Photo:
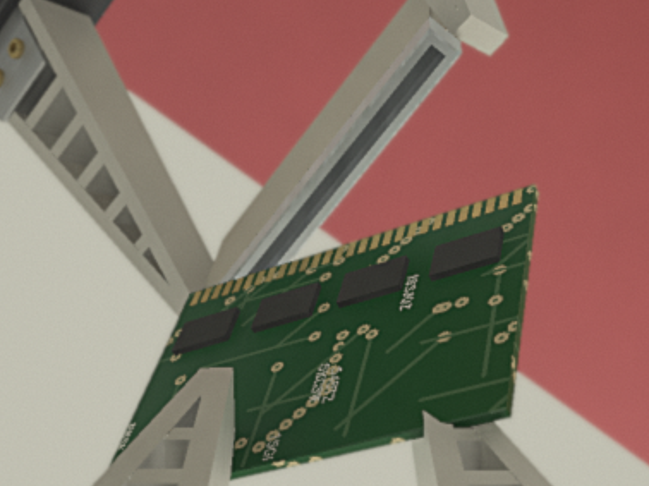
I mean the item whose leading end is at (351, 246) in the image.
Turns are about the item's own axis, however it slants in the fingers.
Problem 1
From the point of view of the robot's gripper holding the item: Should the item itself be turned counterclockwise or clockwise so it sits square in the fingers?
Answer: Clockwise
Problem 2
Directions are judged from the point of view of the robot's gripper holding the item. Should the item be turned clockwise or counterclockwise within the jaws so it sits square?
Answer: Clockwise
